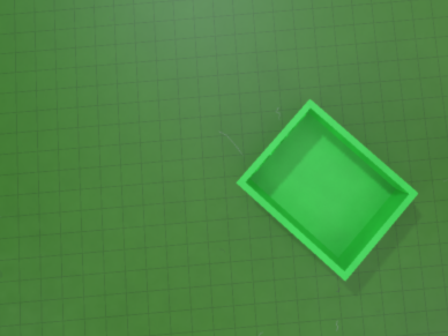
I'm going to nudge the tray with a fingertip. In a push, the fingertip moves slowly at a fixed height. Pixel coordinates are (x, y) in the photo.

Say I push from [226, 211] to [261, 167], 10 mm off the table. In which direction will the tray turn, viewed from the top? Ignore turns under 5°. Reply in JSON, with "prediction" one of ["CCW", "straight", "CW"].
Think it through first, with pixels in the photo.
In the photo, it goes mostly up.
The center of mass is at [324, 185].
The push's line passes left of the center of mass.
Pushing up, left of the center of mass, turns it clockwise.
Answer: {"prediction": "CW"}
